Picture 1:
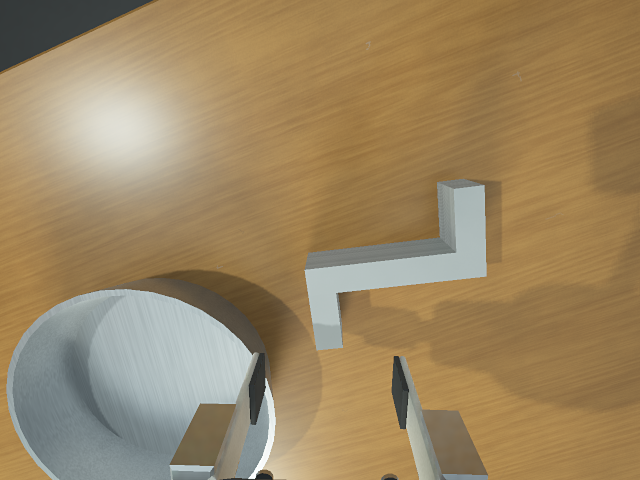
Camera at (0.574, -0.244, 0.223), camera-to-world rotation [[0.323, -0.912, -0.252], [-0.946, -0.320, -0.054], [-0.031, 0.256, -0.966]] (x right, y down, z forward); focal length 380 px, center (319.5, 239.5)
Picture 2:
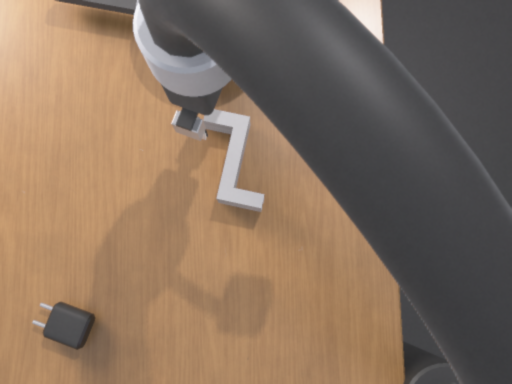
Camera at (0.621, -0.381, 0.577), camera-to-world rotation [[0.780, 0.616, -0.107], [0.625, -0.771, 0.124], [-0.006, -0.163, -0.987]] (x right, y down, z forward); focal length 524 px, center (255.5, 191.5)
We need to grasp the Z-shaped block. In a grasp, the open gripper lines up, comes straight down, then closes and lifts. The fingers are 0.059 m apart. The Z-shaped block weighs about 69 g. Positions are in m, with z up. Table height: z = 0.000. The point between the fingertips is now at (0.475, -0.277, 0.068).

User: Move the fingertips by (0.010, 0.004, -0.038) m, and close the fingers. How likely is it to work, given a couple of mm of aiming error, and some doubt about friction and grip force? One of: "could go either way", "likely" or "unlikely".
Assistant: could go either way

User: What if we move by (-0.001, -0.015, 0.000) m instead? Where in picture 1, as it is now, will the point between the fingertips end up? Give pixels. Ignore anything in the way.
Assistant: (357, 382)

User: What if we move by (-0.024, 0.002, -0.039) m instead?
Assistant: (311, 365)

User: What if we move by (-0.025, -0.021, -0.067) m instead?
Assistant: (347, 352)

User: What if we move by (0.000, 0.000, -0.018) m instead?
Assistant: (328, 351)

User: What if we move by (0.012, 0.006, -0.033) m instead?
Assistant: (326, 314)

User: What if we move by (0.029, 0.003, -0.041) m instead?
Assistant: (342, 282)

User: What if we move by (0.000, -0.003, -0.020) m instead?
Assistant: (334, 351)

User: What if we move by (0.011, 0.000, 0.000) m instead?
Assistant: (336, 353)
